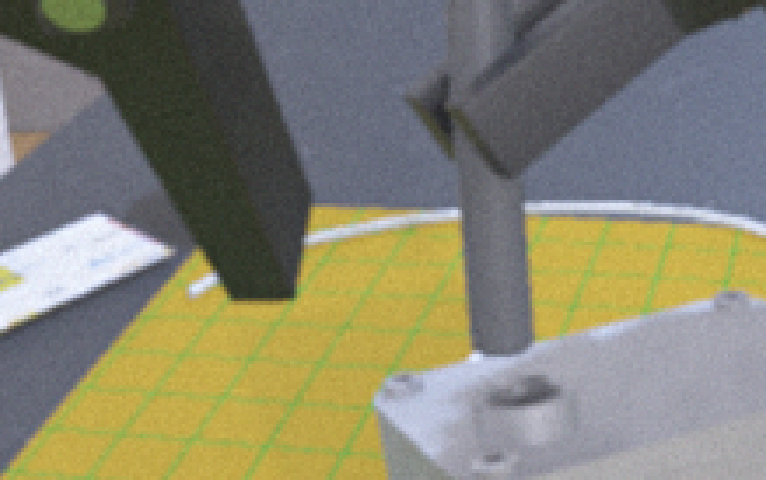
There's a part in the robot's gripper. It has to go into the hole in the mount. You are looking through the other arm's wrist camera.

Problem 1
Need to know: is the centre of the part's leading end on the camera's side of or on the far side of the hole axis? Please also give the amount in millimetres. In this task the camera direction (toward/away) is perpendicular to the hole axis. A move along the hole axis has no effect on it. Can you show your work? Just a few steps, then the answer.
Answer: Leading end at (503, 349), hole at (522, 390)
Gap along the axis ≈ 4.8 mm
Pushed straight in, it lands at (507, 382)
Its miss has a component of 10.6 px away from the camera
Scale that way ≈ 2.44 px/mm
Offset = 10.6 / 2.44 = 4.3 mm
=> far side, 4.3 mm

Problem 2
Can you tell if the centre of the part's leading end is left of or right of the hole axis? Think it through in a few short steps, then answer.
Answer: Leading end at (503, 349), hole at (522, 390)
Gap along the axis ≈ 4.8 mm
Pushed straight in, it lands at (507, 382)
Its miss has a component of 13.5 px left
Scale that way ≈ 7.27 px/mm
Offset = 13.5 / 7.27 = 1.9 mm
=> left

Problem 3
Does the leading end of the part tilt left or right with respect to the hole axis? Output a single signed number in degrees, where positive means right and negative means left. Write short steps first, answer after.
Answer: Leading end at (503, 349)
30 mm back along its center line: (486, 133)
If it were straight, that would be at (473, 135)
The difference has a component of 12.9 px right
At about 7.56 px/mm, that's 12.9 / 7.56 = 1.7 mm
Its back end leans asin(1.7 / 30) = 3° that way, so its leading end points left
=> -3
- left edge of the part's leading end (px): (477, 352)
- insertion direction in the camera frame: [0.09, 0.93, 0.36]
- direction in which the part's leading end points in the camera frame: [0.03, 0.94, 0.35]
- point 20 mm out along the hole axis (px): (503, 248)
